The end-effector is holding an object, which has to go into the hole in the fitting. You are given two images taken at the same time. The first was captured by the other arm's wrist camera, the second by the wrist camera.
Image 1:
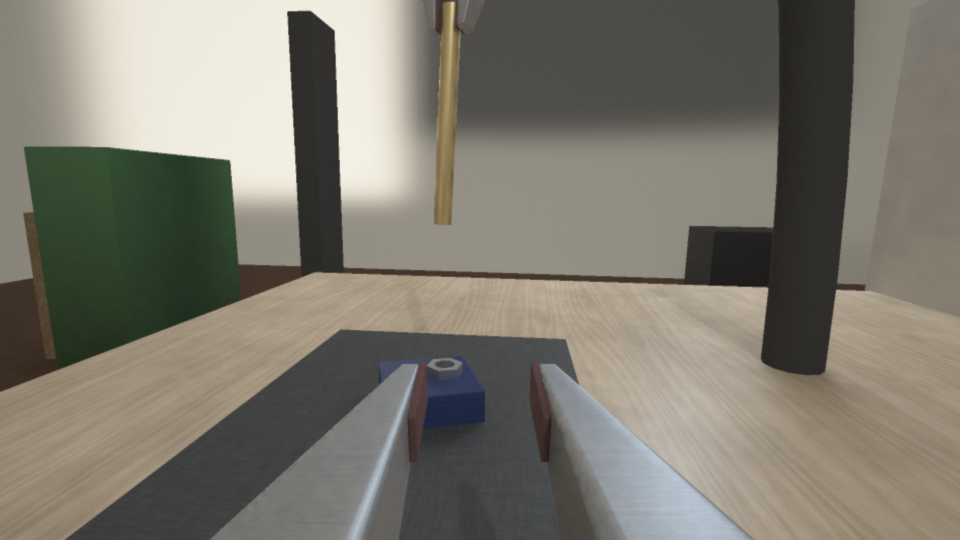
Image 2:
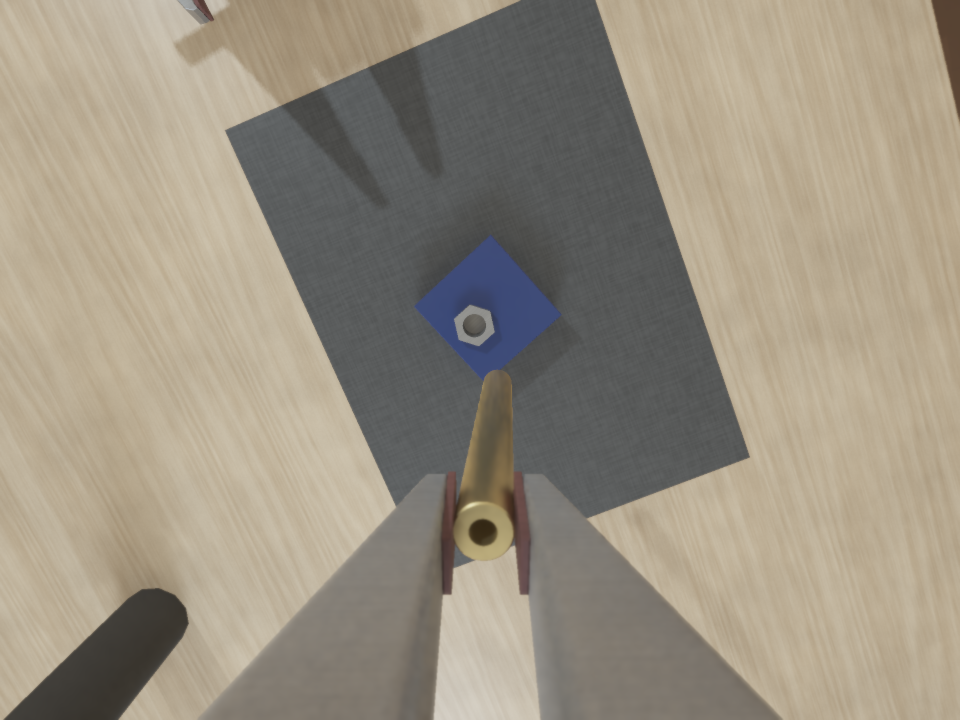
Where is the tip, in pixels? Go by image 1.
x=442, y=224
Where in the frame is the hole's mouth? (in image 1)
x=444, y=364
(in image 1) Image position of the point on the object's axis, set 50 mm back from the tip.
x=446, y=143
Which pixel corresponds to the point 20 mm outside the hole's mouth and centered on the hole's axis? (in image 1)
x=444, y=333
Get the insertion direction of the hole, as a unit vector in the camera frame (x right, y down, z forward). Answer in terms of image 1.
[-0.01, 0.98, 0.17]
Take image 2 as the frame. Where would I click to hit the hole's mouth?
x=474, y=325
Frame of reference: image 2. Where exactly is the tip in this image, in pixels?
x=497, y=383
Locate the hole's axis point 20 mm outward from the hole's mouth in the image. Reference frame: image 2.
x=474, y=329
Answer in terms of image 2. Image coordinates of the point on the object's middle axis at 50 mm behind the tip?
x=494, y=416
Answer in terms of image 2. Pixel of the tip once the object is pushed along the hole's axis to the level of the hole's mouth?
x=492, y=350
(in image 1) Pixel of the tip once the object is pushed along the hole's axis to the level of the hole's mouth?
x=442, y=354
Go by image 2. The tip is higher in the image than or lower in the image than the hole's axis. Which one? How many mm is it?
lower, 13.8 mm
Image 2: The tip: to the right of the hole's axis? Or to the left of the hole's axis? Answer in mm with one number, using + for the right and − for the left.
10.1
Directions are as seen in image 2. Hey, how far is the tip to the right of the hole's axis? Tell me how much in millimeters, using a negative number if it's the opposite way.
10.1
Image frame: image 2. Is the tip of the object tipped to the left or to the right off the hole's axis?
right
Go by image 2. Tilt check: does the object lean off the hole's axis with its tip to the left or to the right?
right
